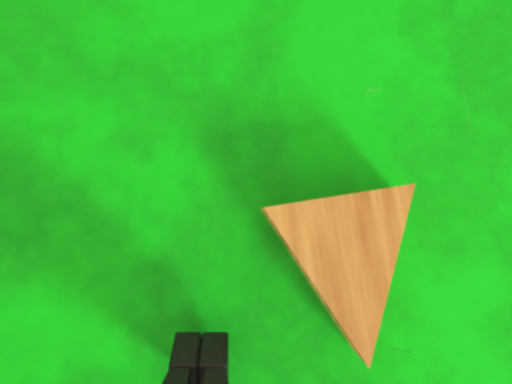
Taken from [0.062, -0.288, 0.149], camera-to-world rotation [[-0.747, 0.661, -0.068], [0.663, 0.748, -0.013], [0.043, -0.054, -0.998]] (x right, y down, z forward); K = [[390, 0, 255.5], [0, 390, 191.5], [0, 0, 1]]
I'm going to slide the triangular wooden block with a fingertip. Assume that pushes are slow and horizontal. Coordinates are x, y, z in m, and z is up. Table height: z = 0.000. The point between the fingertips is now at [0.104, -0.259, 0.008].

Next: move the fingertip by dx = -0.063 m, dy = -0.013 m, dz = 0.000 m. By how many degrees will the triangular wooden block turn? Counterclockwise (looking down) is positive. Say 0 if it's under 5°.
-33
